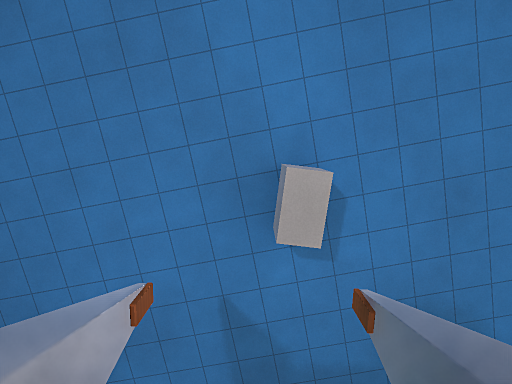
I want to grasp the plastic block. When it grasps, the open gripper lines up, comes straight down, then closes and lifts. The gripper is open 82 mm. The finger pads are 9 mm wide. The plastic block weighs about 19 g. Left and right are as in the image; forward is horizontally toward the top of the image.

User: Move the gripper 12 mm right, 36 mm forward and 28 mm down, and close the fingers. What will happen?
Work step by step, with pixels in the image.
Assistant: Open fingertips: [195, 195] and [361, 200]
Their height above the table: 19 mm
Way in: clear.
The fingers overlap it by 7 mm from their tips.
Width at the pads: 21 mm
Once gripped, the pads press on it head-on.
Weight: about 19 g
Center of mass: [299, 203], 4 mm horizontally from the middle of where it's gripped
The pads can hold that.
Answer: It's held firmly, and lifts cleanly.
